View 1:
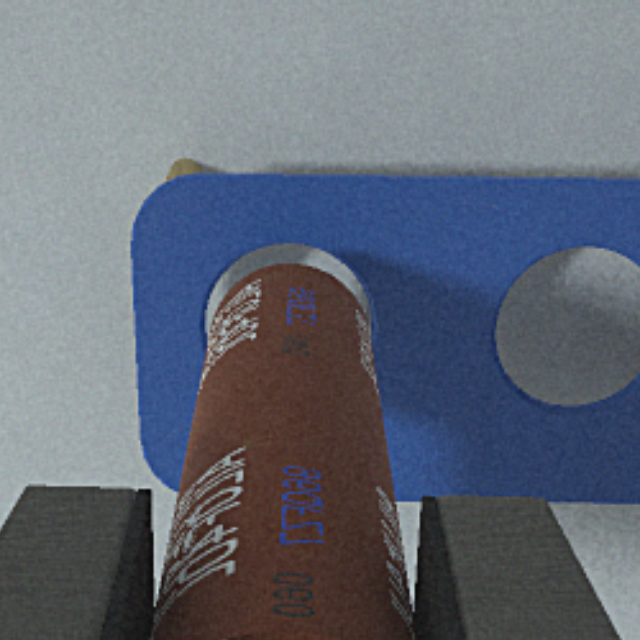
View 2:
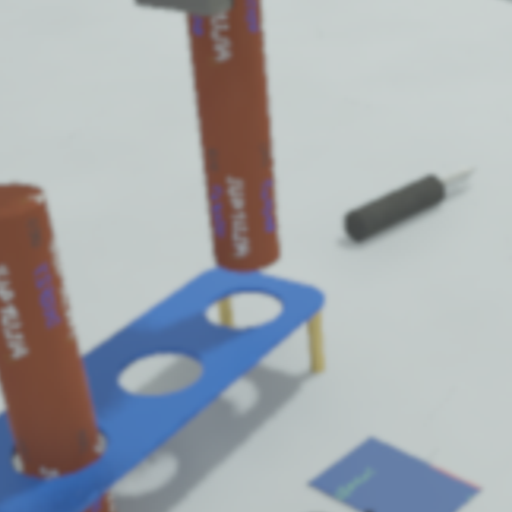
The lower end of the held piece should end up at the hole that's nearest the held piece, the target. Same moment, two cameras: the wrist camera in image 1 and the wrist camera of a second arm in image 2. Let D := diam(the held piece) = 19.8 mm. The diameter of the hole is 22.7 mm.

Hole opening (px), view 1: (288, 328)
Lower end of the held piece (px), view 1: (290, 343)
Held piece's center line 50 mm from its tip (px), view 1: (286, 502)
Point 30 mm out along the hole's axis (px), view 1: (286, 405)
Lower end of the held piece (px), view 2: (247, 256)
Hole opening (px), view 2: (244, 306)
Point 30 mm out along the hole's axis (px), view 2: (233, 214)
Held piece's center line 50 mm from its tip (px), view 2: (231, 87)
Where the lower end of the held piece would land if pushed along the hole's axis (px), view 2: (253, 309)
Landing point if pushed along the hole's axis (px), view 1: (290, 303)

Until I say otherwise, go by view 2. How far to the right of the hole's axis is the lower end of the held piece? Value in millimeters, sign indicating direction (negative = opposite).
3

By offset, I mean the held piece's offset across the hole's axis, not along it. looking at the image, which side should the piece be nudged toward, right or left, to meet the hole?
left

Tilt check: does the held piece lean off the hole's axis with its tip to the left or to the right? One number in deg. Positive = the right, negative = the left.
-1

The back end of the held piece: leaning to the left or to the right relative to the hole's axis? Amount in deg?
Right, 1°

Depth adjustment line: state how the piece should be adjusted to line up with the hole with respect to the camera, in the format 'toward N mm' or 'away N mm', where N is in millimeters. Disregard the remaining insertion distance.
away 2 mm
